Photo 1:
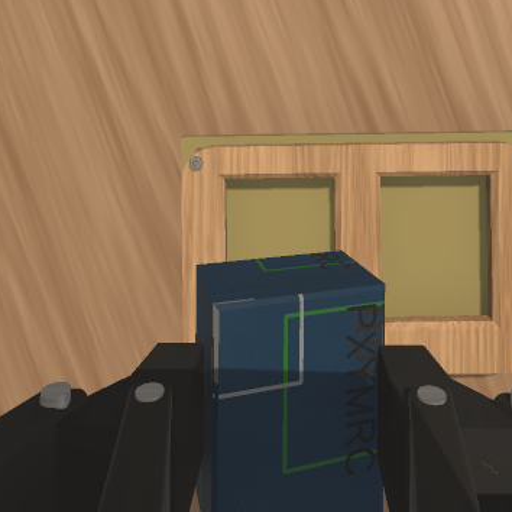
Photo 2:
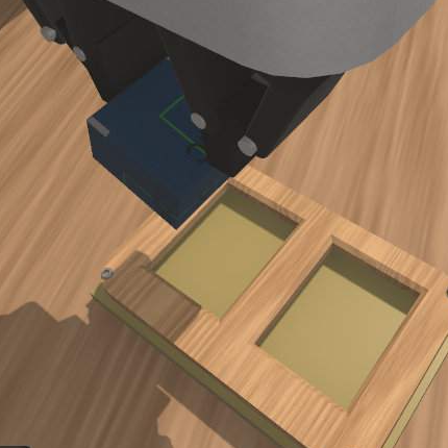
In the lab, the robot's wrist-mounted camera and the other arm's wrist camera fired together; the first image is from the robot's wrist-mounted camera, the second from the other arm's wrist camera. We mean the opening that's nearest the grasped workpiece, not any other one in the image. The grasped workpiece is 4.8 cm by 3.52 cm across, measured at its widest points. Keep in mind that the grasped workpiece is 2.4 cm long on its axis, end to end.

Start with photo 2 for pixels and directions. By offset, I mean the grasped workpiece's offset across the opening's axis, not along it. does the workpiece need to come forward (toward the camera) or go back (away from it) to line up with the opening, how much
back, 1.8 mm

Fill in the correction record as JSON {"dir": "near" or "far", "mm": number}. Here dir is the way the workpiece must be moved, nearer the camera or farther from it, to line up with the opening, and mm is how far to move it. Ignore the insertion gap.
{"dir": "far", "mm": 1.8}

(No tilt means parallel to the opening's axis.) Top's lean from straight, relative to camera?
15° toward the camera.

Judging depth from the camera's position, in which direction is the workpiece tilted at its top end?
Toward the camera's position

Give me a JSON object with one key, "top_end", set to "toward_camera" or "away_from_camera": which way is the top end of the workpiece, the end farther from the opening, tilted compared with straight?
{"top_end": "toward_camera"}

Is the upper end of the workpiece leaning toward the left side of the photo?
No

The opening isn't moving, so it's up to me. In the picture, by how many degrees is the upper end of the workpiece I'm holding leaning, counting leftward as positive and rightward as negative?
-11°

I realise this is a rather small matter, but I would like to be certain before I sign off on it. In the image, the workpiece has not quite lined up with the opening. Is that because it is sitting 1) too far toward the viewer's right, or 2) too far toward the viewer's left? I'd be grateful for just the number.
2

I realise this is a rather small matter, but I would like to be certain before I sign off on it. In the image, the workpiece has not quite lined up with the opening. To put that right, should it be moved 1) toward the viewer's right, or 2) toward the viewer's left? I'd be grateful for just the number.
1

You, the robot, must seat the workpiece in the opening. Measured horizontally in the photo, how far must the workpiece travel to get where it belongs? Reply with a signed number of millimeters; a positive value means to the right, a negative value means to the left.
+3.8 mm
